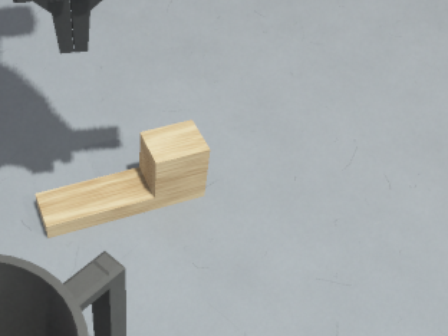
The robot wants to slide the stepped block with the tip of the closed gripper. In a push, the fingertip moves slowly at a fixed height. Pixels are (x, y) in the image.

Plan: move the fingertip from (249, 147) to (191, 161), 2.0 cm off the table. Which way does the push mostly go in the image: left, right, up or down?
left

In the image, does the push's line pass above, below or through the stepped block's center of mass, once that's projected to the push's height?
Through it

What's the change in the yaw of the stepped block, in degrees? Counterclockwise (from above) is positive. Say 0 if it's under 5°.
0
